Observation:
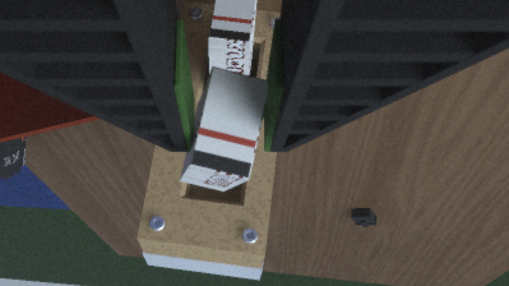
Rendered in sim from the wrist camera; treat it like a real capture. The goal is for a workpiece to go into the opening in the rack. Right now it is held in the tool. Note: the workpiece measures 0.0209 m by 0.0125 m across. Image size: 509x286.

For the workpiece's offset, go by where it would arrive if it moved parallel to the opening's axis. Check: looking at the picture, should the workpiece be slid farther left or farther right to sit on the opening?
Farther right
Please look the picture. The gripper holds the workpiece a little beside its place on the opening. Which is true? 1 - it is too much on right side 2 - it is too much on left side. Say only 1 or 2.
2
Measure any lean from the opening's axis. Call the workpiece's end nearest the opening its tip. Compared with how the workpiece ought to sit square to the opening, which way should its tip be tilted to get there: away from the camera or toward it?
Toward it
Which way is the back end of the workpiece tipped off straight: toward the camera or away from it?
The back end is tipped toward the camera.
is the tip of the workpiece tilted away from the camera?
yes
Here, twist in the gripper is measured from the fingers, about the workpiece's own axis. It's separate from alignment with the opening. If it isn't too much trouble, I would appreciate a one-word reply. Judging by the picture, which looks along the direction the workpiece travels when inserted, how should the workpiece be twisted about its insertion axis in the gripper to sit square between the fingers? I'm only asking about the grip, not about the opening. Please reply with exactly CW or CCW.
CCW
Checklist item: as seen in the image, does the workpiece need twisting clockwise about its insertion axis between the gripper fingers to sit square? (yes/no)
No
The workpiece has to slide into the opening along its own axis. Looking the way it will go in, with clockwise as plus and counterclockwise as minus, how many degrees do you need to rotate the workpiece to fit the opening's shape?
-4°
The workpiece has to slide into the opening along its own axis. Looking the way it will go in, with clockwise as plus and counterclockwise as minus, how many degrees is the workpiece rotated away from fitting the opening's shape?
+4°
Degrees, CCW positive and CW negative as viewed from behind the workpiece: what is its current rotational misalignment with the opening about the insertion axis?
-4°
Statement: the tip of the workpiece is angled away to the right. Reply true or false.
false
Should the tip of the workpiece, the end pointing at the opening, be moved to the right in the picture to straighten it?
Yes
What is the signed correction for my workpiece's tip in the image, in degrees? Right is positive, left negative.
6°
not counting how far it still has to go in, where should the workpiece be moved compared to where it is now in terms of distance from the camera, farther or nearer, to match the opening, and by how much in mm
farther, 10 mm
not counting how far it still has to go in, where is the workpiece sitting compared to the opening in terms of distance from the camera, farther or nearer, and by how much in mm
nearer, 10 mm
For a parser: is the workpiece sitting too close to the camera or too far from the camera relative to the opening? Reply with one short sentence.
It is too close to the camera.
